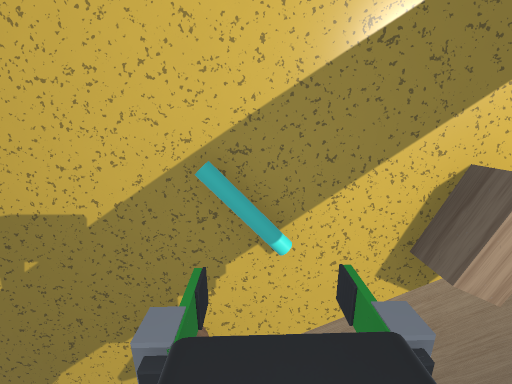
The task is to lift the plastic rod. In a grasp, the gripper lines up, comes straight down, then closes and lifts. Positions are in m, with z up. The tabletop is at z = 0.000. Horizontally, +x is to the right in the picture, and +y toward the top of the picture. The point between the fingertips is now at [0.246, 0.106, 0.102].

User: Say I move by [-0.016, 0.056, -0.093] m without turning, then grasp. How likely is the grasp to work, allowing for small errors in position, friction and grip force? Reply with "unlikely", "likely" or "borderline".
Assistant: unlikely

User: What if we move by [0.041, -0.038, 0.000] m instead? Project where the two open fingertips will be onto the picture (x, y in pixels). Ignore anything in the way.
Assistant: [283, 341] and [401, 337]

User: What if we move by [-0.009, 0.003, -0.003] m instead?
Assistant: [190, 276] and [318, 273]

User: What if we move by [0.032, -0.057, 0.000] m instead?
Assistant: [268, 366] and [382, 363]

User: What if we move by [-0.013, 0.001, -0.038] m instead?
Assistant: [197, 247] and [298, 245]

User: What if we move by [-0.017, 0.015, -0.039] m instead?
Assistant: [191, 228] and [294, 226]

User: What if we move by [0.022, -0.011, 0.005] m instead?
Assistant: [249, 309] and [380, 306]

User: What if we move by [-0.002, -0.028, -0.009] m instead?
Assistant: [208, 316] and [323, 313]
